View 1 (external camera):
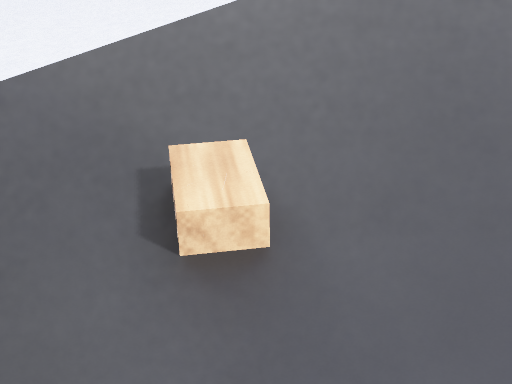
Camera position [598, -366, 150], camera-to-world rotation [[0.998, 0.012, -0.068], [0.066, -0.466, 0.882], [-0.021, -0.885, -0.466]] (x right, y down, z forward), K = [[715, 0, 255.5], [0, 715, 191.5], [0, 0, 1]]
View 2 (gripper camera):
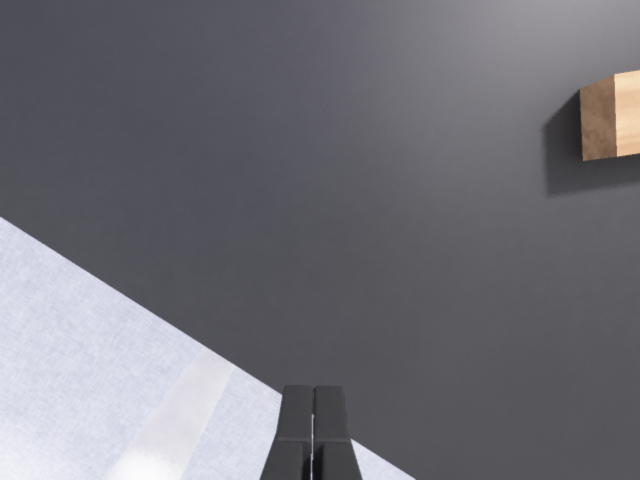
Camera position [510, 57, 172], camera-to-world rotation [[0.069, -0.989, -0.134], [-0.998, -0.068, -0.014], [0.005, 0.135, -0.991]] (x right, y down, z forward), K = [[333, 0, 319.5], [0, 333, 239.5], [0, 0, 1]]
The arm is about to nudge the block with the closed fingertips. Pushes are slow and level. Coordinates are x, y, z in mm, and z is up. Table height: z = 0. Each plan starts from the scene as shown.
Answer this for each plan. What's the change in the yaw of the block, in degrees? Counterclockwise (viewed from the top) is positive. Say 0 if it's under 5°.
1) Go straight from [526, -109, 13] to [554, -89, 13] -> -23
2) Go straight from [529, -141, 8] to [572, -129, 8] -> 43
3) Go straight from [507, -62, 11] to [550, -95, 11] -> -13
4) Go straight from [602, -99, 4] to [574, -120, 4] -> -30
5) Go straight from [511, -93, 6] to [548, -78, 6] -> -30
